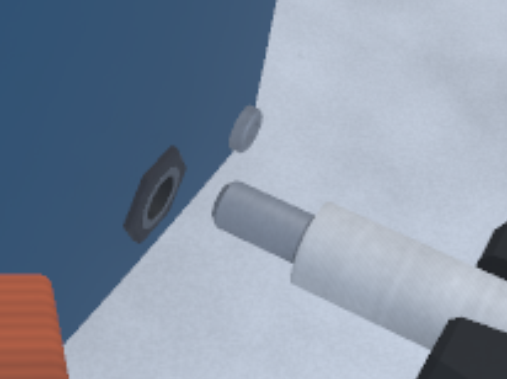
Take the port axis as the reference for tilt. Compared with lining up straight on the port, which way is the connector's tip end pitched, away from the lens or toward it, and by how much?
Away from the lens, 3°
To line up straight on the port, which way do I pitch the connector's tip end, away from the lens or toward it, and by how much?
Toward the lens, 3°
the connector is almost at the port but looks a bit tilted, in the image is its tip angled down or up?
its tip is angled down.
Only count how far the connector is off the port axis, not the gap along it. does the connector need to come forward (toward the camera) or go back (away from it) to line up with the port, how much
back, 9.4 mm
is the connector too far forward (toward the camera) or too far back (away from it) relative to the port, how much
too far forward, 9.4 mm
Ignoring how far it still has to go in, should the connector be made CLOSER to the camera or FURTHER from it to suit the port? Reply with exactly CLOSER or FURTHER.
FURTHER
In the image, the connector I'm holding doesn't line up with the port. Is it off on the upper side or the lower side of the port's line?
upper
